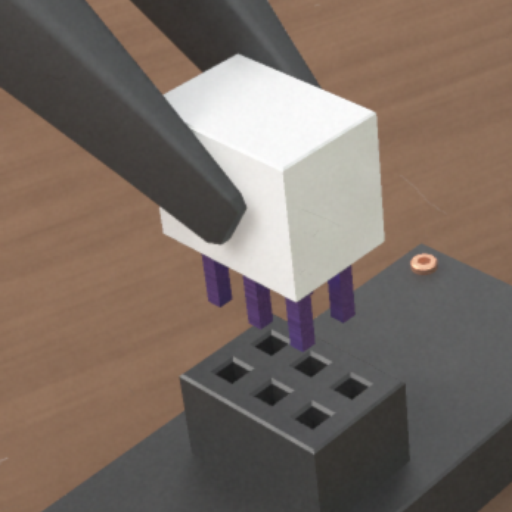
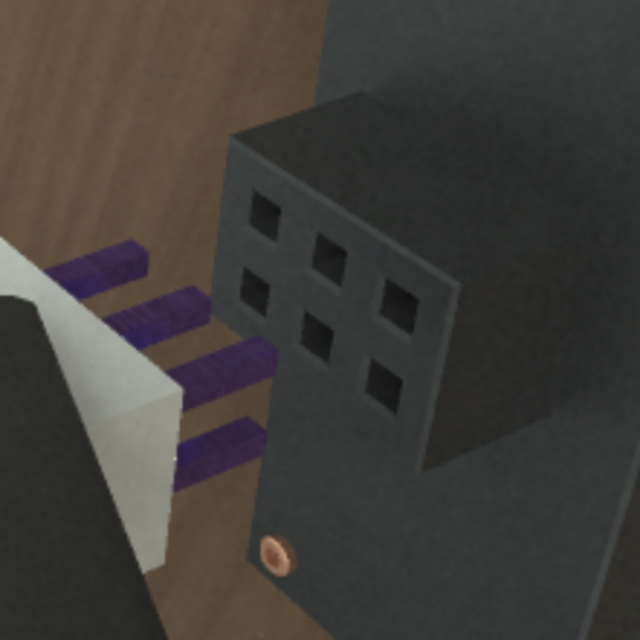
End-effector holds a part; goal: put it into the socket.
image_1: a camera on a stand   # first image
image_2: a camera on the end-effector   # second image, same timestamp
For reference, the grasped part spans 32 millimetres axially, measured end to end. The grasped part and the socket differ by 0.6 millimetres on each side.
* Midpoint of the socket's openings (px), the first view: (291, 377)
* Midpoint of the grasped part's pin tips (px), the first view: (281, 308)
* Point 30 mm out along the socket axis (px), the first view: (271, 206)
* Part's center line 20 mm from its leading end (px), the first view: (268, 188)
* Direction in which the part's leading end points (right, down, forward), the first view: [0.02, 0.80, 0.60]
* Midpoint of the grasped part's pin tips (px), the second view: (196, 344)
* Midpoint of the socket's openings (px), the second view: (318, 300)
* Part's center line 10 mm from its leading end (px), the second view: (96, 382)
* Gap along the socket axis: 13.0 mm
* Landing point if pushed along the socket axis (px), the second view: (318, 296)
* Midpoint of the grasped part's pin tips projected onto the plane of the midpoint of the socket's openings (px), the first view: (289, 379)
